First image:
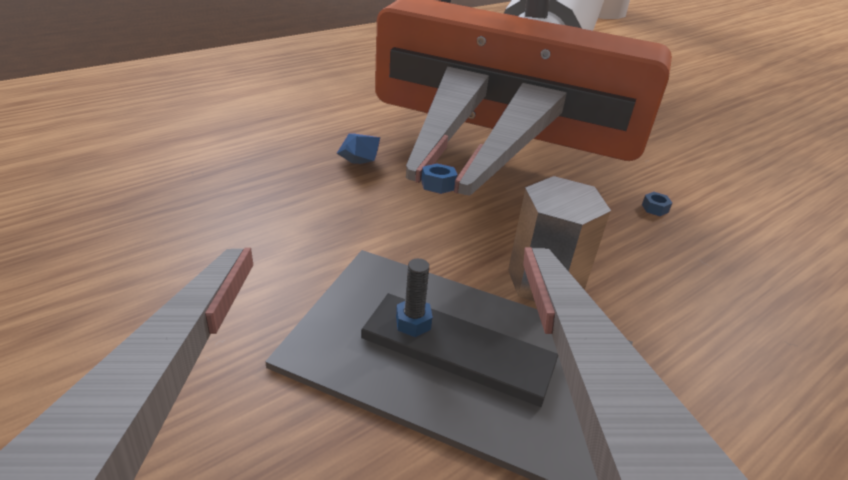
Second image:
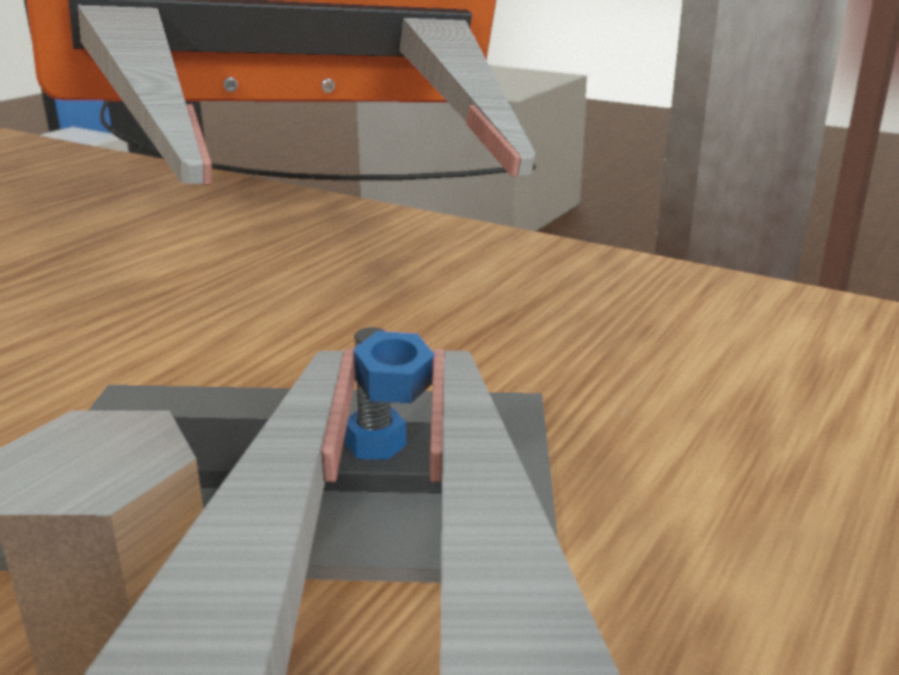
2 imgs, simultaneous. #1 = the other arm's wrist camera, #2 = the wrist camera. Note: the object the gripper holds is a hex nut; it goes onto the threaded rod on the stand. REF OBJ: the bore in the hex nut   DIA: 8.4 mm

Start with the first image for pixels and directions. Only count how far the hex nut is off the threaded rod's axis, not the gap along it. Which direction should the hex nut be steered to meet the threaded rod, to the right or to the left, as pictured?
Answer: It should be steered to the left.
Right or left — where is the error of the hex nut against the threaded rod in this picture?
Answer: Right
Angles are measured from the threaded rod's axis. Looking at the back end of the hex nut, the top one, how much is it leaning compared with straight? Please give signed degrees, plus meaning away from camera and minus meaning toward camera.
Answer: +8°
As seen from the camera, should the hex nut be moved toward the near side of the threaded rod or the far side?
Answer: near
